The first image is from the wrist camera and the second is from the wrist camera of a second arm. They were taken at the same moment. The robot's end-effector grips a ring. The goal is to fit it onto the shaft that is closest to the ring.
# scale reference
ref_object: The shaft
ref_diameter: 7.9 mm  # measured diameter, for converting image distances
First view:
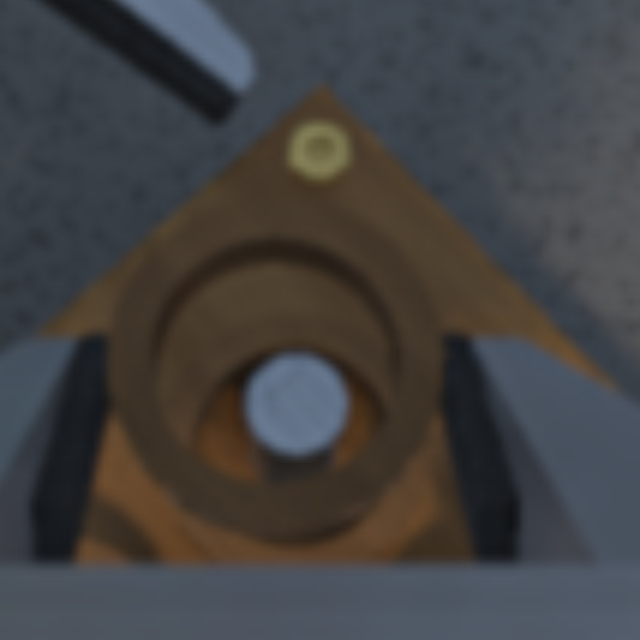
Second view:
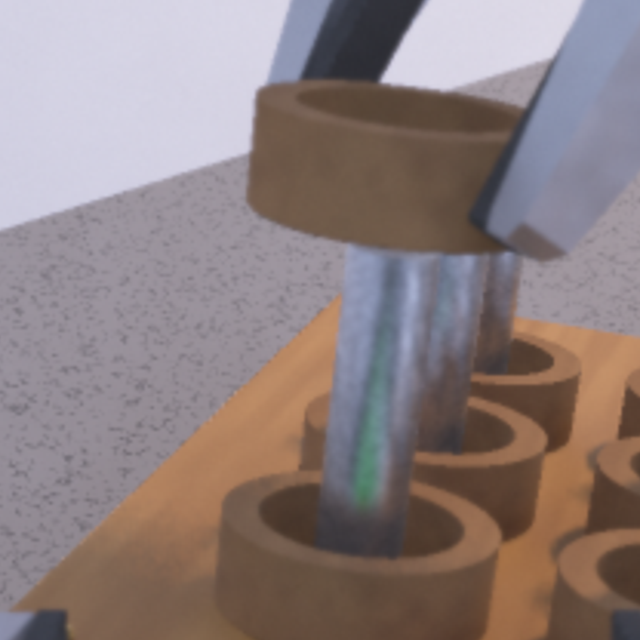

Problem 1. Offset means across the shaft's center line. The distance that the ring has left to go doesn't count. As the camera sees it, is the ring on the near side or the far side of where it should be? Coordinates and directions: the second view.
the near side
